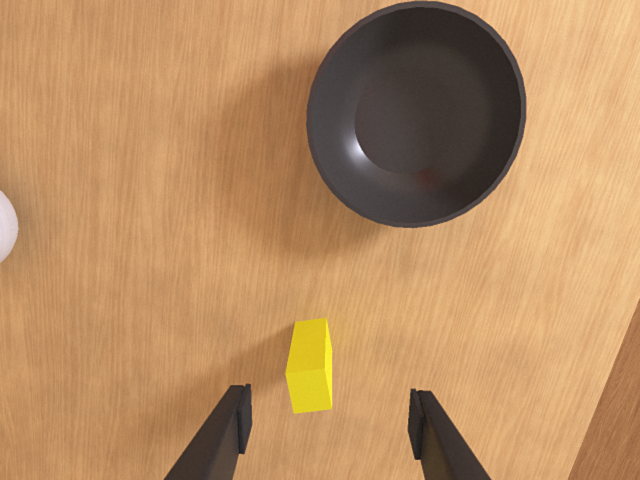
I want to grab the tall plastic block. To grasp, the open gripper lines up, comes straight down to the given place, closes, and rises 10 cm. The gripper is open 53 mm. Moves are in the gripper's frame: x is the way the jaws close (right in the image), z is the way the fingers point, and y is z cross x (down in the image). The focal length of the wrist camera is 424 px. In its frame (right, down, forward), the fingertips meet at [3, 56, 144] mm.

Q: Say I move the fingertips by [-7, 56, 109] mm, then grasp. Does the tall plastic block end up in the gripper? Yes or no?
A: Yes
